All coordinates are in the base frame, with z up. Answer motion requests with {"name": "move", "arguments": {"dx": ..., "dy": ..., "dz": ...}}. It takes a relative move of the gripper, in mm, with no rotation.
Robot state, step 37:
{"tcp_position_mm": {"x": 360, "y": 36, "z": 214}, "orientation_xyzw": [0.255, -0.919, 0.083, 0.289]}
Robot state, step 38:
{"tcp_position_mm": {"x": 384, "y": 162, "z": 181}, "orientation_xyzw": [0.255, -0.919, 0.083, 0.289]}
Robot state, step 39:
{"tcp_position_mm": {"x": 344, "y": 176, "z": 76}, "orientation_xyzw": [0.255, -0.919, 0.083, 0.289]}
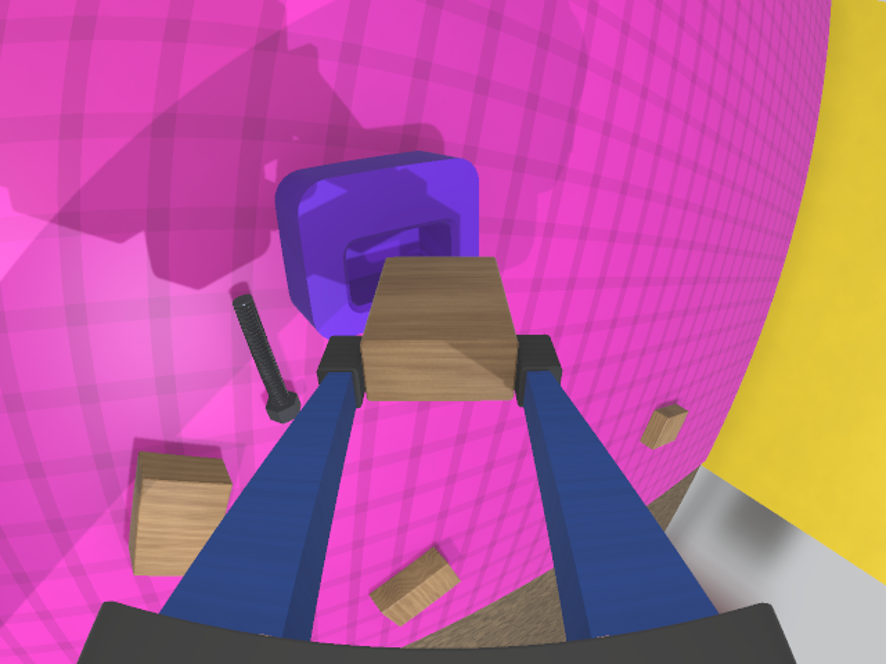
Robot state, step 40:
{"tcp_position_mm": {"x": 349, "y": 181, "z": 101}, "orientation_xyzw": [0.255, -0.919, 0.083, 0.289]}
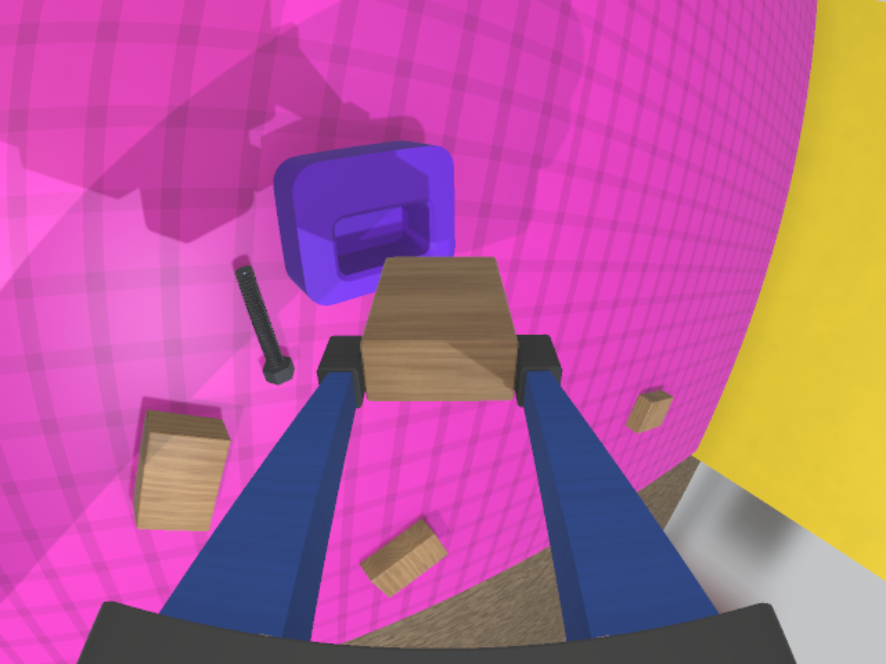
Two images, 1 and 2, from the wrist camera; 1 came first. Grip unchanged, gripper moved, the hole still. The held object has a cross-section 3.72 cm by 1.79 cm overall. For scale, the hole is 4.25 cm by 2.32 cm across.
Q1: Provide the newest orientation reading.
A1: [0.255, -0.919, 0.083, 0.289]

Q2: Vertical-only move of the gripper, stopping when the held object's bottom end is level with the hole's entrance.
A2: {"name": "move", "arguments": {"dx": 0, "dy": 0, "dz": -37}}
